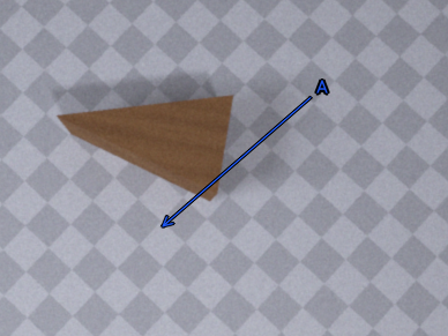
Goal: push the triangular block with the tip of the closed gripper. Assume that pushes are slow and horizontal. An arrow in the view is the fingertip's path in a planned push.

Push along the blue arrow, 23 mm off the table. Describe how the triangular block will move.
It slides, and turns clockwise by about 35° (seen from above).
